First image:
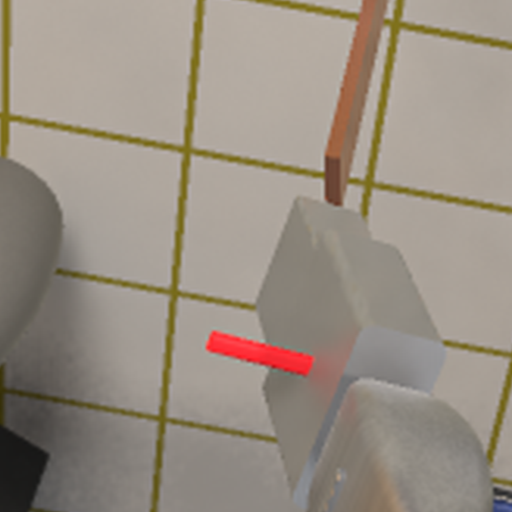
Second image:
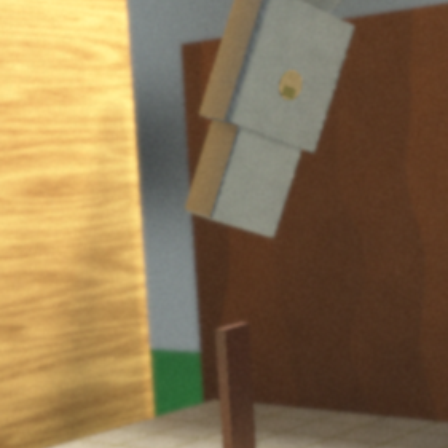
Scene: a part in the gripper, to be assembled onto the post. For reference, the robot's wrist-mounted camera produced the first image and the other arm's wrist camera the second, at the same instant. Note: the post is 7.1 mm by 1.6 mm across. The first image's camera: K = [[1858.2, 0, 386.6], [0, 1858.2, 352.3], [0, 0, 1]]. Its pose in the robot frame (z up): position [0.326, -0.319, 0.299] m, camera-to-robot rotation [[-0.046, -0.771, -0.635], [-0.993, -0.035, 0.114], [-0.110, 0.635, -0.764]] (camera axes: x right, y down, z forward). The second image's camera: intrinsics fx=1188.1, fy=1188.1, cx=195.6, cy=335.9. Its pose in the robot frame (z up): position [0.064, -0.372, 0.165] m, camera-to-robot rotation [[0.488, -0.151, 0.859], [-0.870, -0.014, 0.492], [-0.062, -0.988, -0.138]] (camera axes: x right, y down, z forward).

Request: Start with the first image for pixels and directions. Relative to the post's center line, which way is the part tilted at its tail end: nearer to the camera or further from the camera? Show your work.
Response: Leading end at (307, 259)
30 mm back along its center line: (363, 410)
If it were straight, that would be at (257, 470)
The difference has a component of 67.1 px nearer to the camera
At about 8.68 px/mm, that's 67.1 / 8.68 = 7.7 mm
Its tail end leans asin(7.7 / 30) = 15° that way, so its leading end points further from the camera
So: nearer
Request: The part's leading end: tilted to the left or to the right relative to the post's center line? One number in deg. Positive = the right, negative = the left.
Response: -14
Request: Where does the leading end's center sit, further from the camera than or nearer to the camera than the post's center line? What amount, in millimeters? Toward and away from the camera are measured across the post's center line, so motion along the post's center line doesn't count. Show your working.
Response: The first image: leading end at (307, 259), post at (332, 185)
The second image: leading end at (229, 224), post at (232, 326)
Let g be the gap along the axis, d the offset away from the first image's camera, and s the offset to the right in the first image
s ≈ -0.7 mm
In the first image it looks 7.6 mm out along the axis: 0.58 g + 0.81 d = 7.6
In the second image it looks 15.0 mm out along the axis: 0.99 g - 0.1 d - 0.09 s = 15.0
Solving: g = 15.0 mm, d = -1.3 mm
So: nearer, 1.3 mm
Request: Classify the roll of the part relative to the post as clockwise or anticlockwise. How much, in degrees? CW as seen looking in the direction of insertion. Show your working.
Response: Across its leading end, its midline runs from (274, 250) to (341, 268)
Matched to the post, that would run from (272, 263) to (343, 256)
So it's rolled about 22° clockwise
So: clockwise, 22°
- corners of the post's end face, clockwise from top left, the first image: (324, 156), (339, 157), (340, 213), (325, 212)
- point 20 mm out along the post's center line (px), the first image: (304, 303)
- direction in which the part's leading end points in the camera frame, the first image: [-0.19, -0.46, 0.87]
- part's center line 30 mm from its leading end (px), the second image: (291, 24)
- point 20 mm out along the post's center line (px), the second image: (224, 189)
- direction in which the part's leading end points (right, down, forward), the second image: [-0.30, 0.95, 0.12]
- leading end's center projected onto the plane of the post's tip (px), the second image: (235, 324)
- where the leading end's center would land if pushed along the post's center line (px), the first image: (328, 173)
